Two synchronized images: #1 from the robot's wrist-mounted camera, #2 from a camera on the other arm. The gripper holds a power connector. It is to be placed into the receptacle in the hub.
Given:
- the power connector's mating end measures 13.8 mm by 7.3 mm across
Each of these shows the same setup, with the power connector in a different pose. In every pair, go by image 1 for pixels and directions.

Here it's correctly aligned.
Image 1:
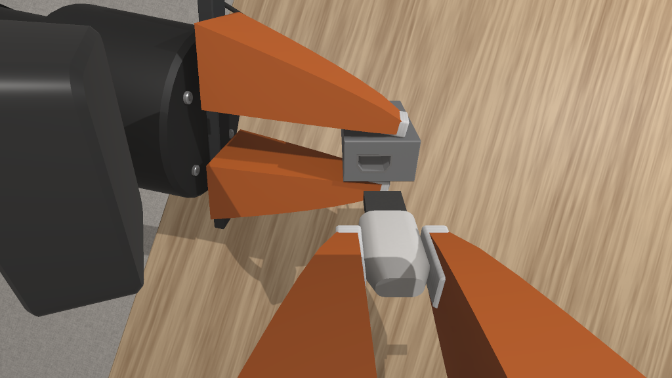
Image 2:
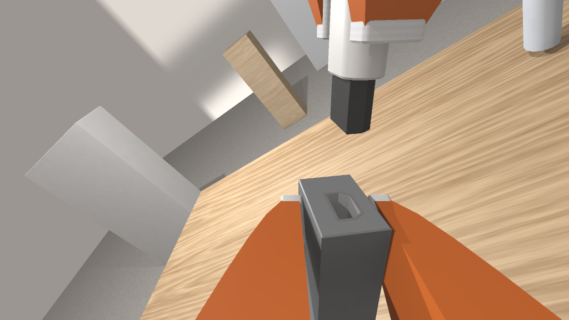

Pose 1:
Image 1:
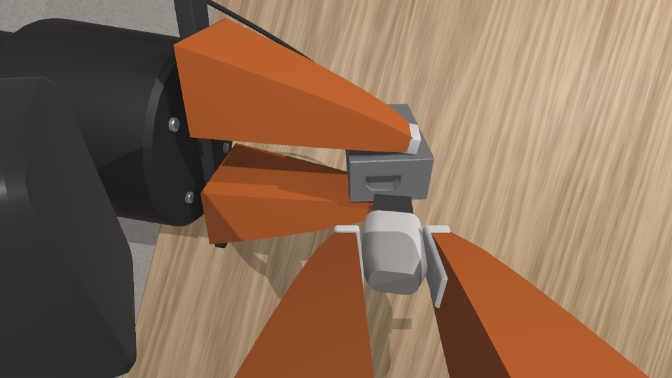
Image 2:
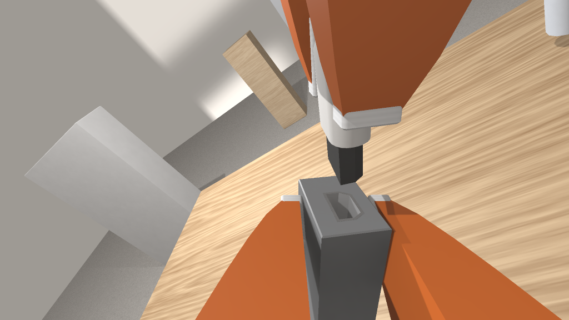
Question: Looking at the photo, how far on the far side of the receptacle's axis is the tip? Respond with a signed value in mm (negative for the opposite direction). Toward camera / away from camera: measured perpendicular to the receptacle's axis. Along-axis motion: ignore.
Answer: +1

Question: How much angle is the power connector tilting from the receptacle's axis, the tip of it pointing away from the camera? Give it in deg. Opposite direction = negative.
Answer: +11
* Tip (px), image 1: (391, 203)

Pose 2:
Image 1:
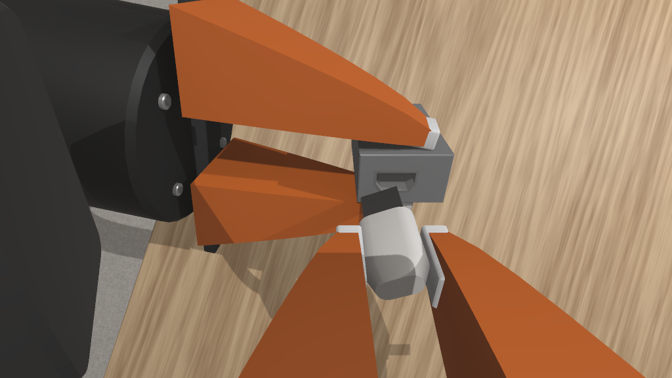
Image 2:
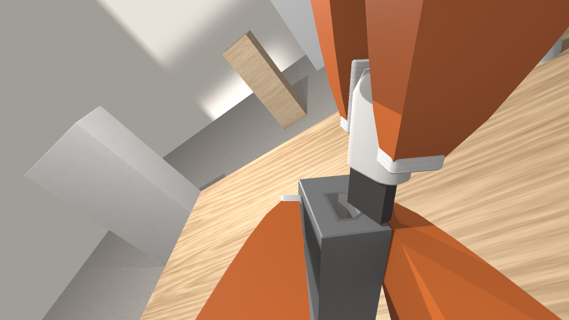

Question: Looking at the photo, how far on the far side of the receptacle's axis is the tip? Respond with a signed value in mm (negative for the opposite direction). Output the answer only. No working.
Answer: +6

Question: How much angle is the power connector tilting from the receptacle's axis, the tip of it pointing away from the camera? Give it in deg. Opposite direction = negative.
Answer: 0
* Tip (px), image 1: (381, 198)

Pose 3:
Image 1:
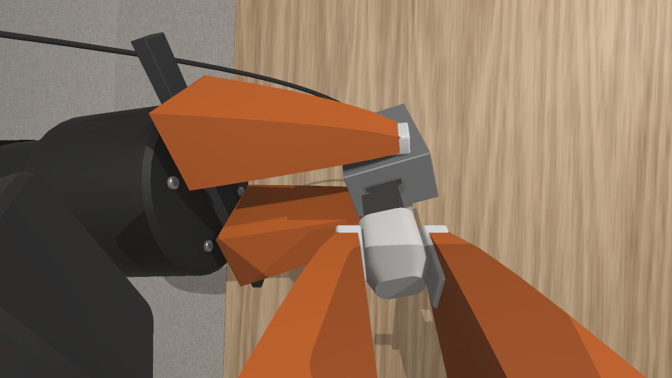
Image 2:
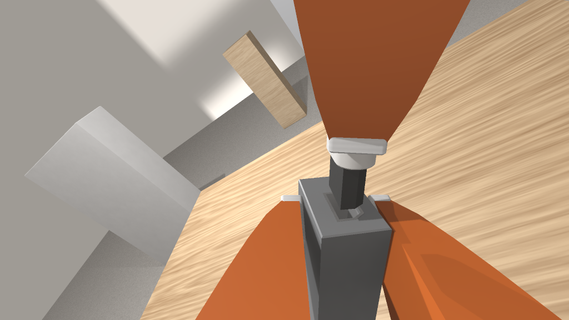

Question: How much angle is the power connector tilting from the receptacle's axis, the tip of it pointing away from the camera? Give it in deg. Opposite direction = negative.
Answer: 0
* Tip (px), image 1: (381, 198)

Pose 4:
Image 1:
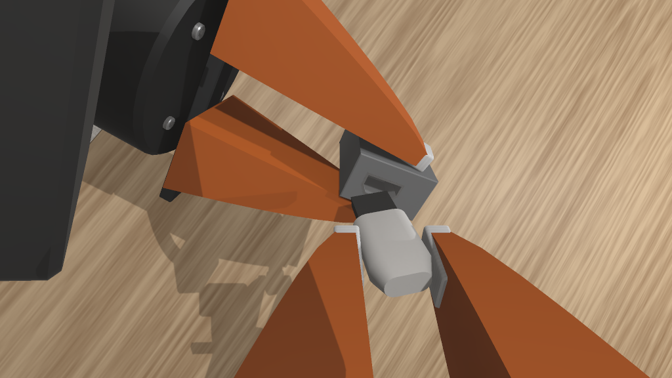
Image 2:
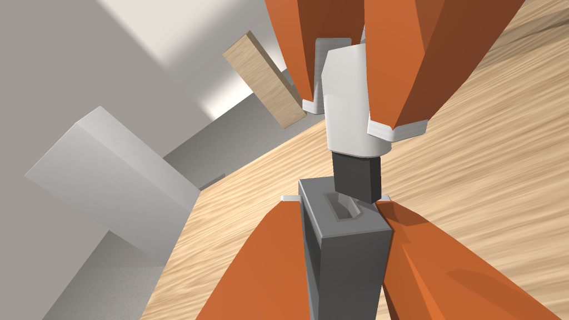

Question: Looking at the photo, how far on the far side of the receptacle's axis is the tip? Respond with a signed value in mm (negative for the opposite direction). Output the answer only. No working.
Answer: +1
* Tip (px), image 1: (369, 201)
